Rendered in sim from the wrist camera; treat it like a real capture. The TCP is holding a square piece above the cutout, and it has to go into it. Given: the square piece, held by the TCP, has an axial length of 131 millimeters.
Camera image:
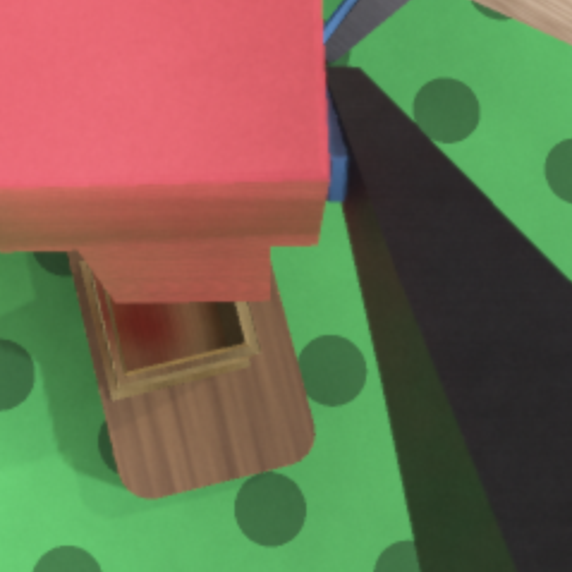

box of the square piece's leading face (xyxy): [122, 158, 263, 298]
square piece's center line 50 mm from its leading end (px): (175, 168)
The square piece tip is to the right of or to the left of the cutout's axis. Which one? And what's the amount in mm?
right, 0.9 mm
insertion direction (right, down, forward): [-0.01, 0.22, 0.98]
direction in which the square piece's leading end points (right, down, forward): [0.10, 0.28, 0.95]
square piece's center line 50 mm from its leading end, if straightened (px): (208, 186)
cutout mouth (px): (171, 297)
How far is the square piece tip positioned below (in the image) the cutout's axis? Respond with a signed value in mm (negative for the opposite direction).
-7.3
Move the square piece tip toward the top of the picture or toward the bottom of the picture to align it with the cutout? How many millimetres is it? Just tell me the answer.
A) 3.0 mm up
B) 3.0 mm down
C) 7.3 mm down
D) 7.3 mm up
C
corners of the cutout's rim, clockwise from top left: (98, 252), (215, 224), (246, 342), (127, 371)
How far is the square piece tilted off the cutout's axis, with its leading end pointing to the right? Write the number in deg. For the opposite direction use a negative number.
6
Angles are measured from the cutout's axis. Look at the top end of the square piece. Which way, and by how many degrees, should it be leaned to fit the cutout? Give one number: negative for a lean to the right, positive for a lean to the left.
-6°
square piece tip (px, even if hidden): (191, 227)
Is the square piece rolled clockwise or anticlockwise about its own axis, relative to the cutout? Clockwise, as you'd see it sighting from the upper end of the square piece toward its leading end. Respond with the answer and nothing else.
clockwise
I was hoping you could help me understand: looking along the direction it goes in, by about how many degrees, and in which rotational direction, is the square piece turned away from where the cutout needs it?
13° clockwise
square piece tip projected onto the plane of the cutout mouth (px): (175, 269)
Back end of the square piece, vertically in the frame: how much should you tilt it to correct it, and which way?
4°, down
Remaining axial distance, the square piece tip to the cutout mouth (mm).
Unclear from nearly end-on: about 47 to 84 mm. A look from the side would help.
